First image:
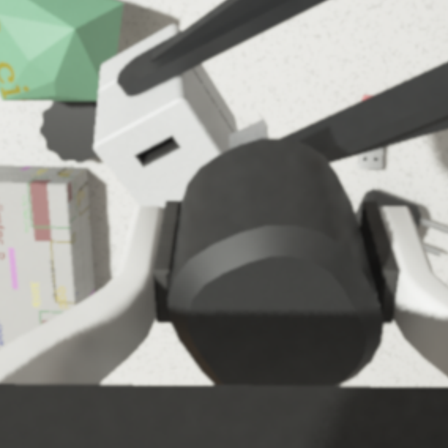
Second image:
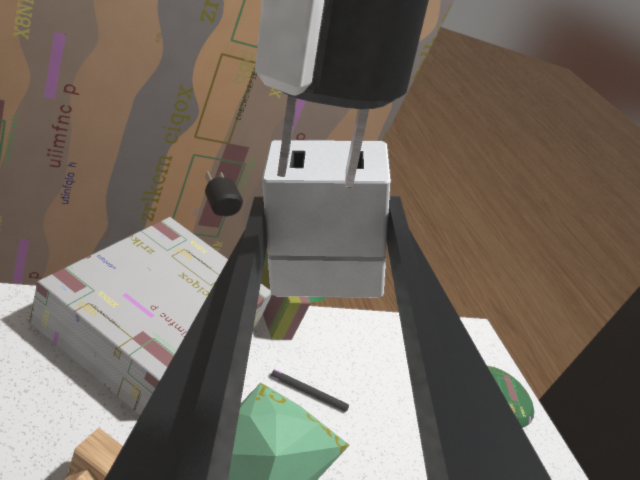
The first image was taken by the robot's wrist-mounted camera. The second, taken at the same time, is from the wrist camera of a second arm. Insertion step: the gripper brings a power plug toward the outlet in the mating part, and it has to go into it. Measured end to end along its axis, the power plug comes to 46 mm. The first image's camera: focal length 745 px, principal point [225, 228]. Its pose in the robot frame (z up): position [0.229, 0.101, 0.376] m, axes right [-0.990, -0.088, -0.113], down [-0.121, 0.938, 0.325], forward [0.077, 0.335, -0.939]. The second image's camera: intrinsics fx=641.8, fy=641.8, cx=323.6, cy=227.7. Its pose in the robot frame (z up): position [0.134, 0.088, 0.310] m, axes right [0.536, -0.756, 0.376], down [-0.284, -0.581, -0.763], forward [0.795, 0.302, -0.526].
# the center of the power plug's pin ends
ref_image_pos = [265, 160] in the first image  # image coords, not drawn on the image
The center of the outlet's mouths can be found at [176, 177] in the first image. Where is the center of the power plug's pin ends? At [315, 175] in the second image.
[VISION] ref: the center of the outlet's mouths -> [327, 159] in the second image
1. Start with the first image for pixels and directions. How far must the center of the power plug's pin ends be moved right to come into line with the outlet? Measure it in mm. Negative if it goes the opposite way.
-16
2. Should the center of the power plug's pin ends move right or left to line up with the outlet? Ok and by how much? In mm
16 mm left
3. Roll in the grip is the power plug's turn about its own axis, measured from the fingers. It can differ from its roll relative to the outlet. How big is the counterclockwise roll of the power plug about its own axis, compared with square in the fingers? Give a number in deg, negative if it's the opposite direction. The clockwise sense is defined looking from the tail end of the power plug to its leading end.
27.6
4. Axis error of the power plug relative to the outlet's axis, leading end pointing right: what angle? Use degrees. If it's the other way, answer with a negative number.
5.2
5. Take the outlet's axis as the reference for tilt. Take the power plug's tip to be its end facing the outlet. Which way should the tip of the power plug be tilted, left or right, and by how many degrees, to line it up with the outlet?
Left, 5.2 degrees
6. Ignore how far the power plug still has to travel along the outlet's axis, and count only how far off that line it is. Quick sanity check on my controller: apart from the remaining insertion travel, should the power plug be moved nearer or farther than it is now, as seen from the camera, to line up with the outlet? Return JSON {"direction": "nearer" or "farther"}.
{"direction": "farther"}
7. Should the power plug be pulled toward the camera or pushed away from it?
pushed
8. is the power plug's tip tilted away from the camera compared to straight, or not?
yes
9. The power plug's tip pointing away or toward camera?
away
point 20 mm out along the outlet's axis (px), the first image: [181, 248]
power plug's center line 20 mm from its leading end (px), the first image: [269, 219]
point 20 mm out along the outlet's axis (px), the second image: [326, 70]
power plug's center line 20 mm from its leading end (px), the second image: [333, 74]
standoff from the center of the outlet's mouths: 6 mm
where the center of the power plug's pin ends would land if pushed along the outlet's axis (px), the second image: [316, 200]
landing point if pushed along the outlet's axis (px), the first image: [261, 142]
